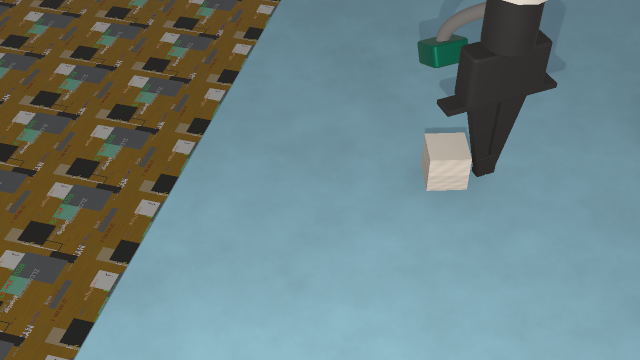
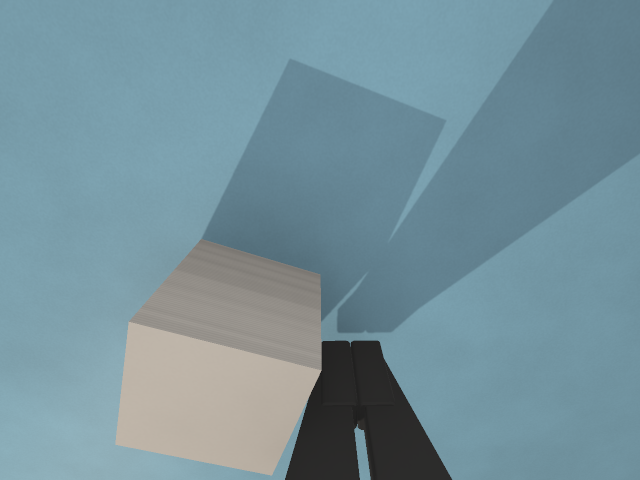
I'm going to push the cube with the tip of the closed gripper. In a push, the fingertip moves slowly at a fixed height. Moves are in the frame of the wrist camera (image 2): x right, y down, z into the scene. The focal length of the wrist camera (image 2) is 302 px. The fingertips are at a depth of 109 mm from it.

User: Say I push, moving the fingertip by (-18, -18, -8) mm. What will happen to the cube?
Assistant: It slides, and turns counterclockwise by about 20° (seen from above).

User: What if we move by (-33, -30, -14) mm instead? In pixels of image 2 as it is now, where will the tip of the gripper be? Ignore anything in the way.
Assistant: (248, 273)

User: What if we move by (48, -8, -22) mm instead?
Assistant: (525, 353)

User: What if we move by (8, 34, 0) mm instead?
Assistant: (372, 446)
